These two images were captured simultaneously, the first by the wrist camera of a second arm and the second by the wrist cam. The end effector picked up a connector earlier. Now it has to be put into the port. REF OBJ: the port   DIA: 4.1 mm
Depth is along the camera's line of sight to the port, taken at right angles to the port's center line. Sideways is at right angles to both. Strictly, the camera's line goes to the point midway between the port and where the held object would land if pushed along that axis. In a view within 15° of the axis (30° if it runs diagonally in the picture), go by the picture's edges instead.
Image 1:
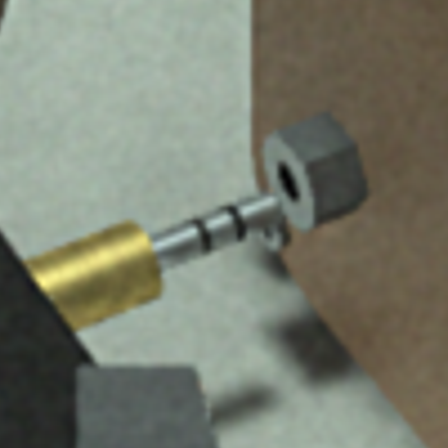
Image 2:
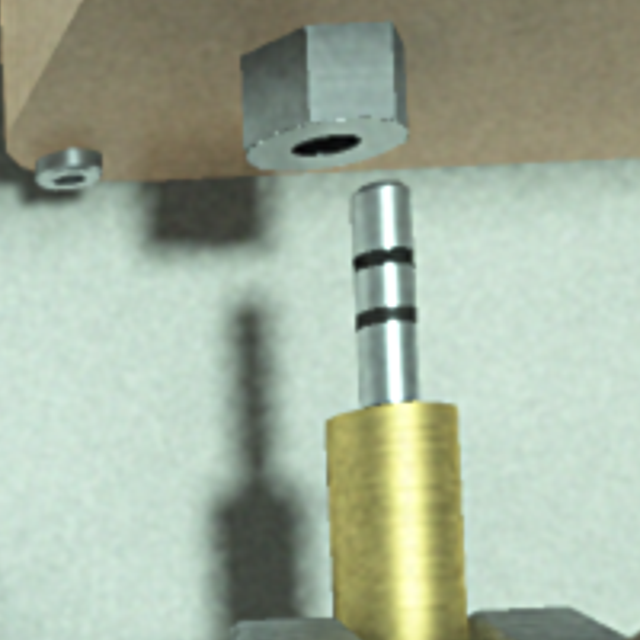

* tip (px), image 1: x=276, y=205
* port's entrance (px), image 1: x=288, y=182
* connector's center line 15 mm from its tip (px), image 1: x=133, y=263
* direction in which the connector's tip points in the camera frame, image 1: [0.89, -0.30, 0.36]
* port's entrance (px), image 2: x=326, y=144
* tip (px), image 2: x=380, y=186
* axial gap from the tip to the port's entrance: 3.0 mm
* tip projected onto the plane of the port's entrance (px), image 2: x=378, y=137
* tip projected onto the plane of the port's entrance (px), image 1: x=304, y=194

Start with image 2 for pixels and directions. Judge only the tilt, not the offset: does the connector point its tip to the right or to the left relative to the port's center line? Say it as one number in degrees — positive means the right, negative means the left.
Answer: -0.2

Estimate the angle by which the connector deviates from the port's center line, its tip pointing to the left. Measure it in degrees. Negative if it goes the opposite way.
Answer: +0.2

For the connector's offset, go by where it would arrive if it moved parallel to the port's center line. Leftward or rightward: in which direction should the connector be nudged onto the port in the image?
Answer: Leftward

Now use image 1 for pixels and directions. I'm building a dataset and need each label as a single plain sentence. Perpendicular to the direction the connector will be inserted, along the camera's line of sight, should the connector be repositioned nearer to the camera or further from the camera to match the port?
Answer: It should be repositioned further from the camera.

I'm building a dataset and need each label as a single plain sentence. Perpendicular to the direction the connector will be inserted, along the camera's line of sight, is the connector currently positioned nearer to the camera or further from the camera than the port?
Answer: It is positioned nearer to the camera.
